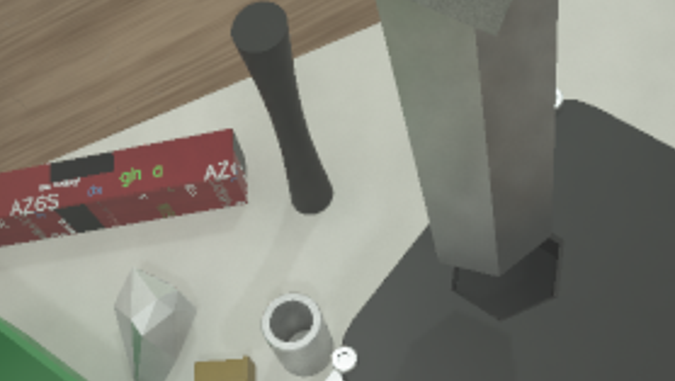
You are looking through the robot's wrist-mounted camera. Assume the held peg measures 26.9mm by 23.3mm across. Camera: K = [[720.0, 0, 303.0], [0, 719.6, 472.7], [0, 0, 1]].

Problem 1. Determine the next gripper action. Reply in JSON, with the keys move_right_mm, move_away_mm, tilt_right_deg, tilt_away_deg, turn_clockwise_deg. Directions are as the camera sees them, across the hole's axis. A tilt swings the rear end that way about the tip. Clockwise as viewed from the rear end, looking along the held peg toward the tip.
{"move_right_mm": 5.5, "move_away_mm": 4.1, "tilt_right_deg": 8, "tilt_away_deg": -4, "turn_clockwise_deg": 15}
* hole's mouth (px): (507, 265)
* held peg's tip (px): (489, 222)
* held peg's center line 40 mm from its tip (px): (473, 79)
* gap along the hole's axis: 27.2 mm
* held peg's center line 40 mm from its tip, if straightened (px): (504, 92)
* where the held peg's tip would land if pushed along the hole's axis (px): (482, 278)
